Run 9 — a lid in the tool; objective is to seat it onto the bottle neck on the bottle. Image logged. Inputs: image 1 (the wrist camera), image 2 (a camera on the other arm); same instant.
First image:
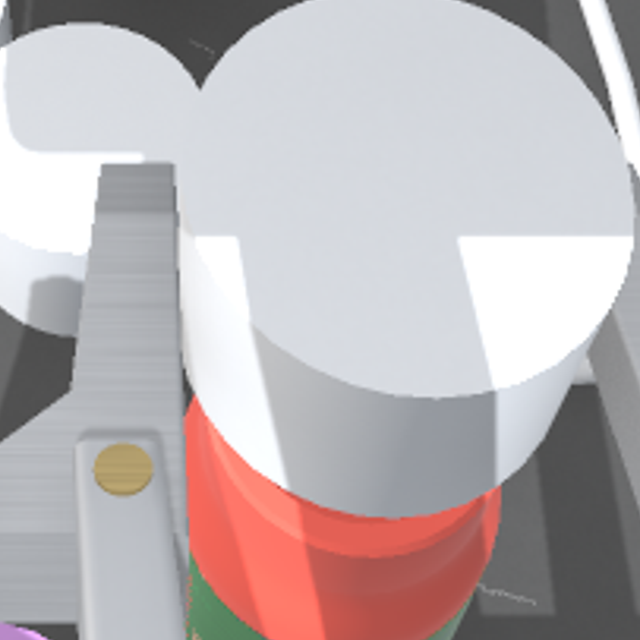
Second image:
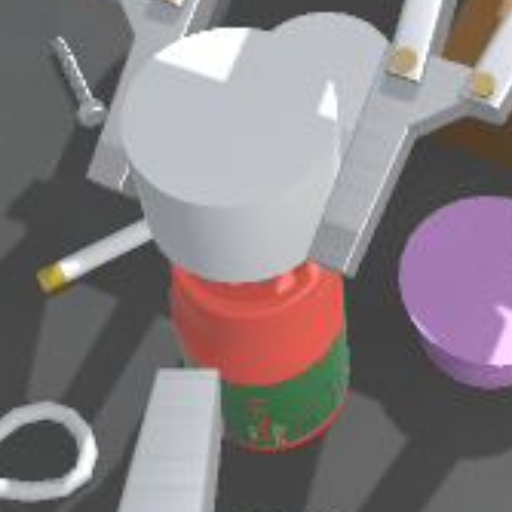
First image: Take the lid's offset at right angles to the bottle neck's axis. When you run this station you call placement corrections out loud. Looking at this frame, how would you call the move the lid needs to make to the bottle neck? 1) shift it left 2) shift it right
2
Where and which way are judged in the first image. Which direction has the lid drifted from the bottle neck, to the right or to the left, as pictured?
It has drifted to the left.
